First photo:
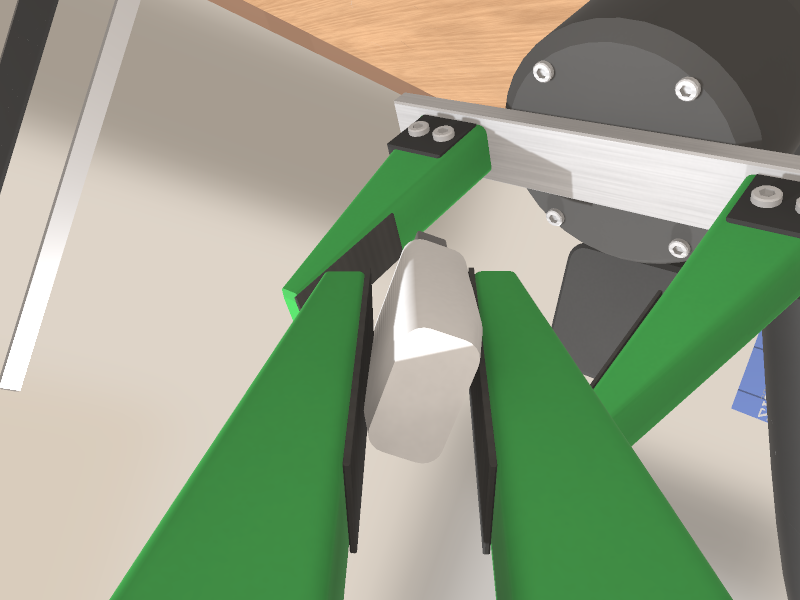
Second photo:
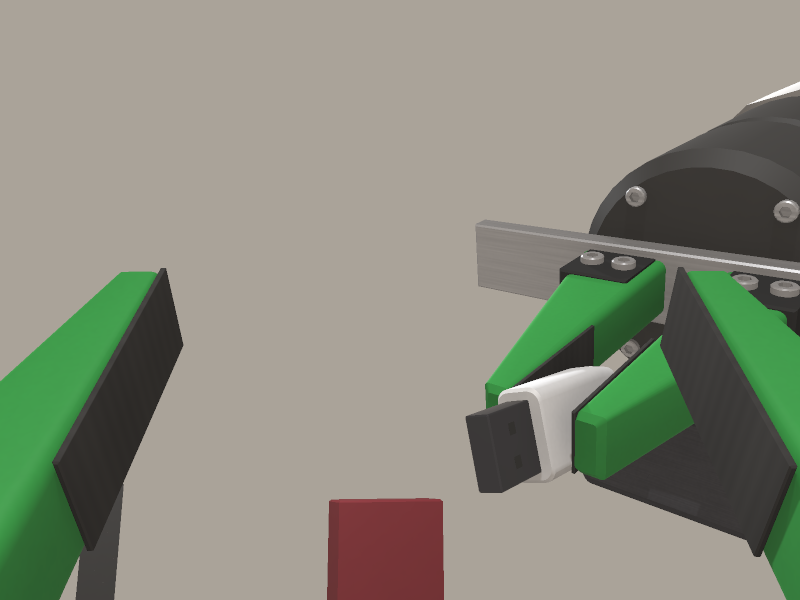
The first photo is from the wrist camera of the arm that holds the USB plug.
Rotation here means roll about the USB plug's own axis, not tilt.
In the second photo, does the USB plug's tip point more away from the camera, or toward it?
Toward
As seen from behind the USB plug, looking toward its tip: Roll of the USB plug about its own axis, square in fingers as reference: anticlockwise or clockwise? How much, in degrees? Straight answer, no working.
Clockwise, 20°
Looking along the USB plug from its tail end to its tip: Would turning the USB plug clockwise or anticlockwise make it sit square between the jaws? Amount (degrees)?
Anticlockwise, 20°
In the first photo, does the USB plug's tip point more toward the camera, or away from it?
Away
